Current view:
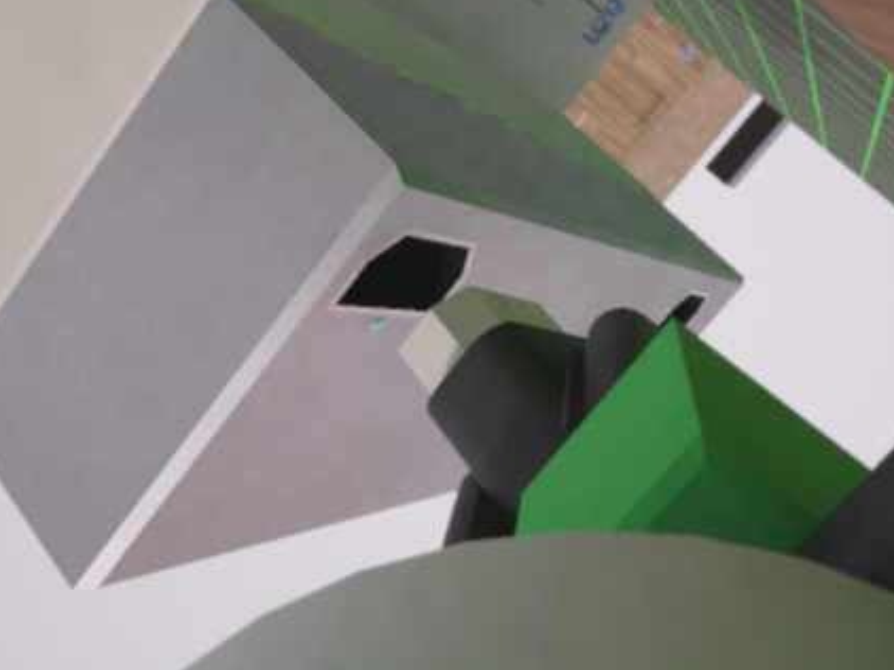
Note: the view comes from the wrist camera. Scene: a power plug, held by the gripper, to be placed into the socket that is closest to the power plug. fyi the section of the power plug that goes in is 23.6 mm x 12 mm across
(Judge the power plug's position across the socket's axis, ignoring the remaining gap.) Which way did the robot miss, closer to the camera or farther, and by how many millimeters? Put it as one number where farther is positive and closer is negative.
+3.0 mm
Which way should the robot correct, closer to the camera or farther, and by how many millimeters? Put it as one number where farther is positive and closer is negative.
-3.0 mm
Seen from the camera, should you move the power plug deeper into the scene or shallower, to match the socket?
Shallower
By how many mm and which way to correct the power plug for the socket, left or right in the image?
1.7 mm left
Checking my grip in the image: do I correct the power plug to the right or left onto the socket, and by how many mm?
Left, 1.7 mm
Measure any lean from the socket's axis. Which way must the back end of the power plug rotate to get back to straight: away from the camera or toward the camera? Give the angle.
Away from the camera, 9°
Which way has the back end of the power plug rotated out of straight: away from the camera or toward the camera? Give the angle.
Toward the camera, 9°
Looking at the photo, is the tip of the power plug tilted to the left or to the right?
To the right.
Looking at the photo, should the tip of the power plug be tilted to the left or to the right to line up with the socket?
To the left.
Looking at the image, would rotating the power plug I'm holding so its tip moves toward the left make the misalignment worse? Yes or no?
No
